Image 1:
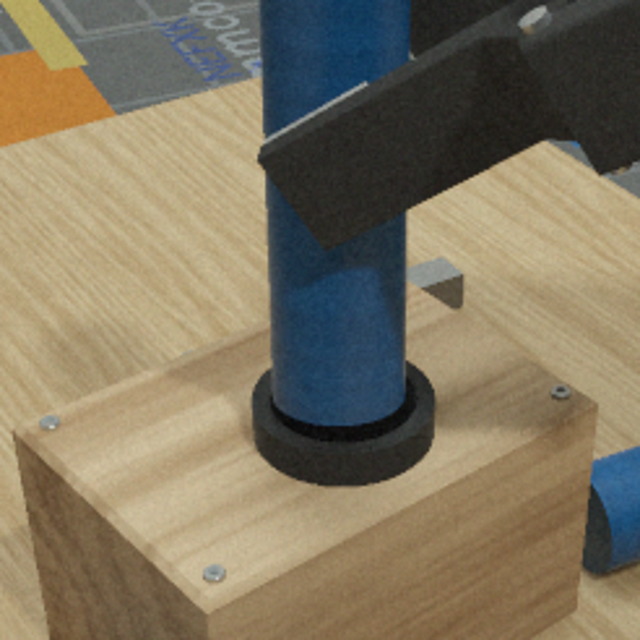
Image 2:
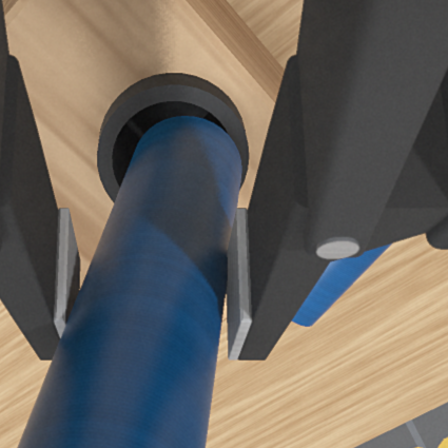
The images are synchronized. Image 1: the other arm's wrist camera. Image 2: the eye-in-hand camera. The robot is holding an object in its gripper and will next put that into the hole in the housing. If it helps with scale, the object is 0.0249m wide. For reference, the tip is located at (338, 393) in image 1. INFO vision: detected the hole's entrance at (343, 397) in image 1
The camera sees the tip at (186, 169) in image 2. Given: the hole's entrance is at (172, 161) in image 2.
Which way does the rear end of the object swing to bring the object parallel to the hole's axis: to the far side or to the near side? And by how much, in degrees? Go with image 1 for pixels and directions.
near side, 8 deg
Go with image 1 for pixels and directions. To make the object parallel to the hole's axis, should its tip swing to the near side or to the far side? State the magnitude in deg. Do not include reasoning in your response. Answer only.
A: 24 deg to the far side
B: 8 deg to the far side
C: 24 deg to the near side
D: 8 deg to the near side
B
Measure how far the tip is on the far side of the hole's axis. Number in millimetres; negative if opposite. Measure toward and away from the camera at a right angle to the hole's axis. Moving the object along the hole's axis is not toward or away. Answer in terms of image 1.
-3.1
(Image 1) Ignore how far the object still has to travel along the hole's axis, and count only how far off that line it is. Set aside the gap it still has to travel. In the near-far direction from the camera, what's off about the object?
It's too near the camera.
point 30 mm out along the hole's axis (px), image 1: (341, 261)
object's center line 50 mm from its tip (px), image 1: (336, 134)
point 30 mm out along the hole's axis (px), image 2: (174, 226)
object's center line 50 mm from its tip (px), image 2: (154, 295)
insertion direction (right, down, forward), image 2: [0.01, -0.64, 0.77]
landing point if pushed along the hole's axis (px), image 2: (186, 163)
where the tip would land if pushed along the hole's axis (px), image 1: (339, 407)
